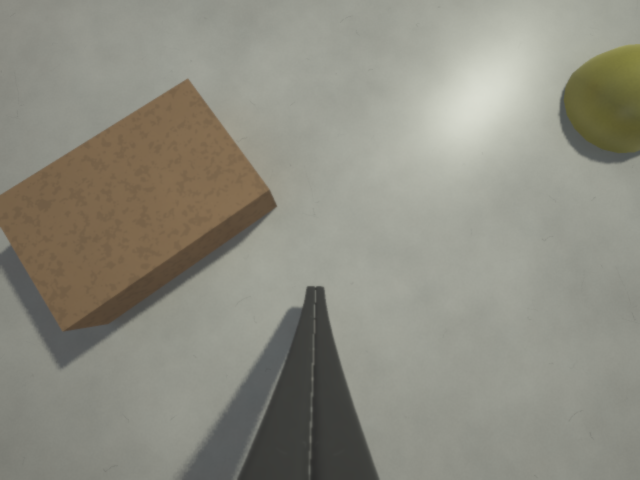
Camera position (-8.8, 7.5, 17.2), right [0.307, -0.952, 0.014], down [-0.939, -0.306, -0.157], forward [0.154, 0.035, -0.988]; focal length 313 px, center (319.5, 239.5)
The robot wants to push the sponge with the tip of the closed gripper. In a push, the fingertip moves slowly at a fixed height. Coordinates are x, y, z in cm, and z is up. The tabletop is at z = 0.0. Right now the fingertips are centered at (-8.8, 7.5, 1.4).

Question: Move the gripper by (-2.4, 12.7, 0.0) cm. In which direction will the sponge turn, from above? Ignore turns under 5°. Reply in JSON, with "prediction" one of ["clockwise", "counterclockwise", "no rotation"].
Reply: {"prediction": "clockwise"}

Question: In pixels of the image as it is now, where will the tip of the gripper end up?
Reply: (59, 257)

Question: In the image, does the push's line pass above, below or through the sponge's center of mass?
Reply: Below it

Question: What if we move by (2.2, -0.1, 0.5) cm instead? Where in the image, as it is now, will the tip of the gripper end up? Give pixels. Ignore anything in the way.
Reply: (331, 247)

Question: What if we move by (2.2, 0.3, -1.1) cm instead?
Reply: (322, 250)

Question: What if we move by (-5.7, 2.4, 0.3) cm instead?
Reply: (227, 393)
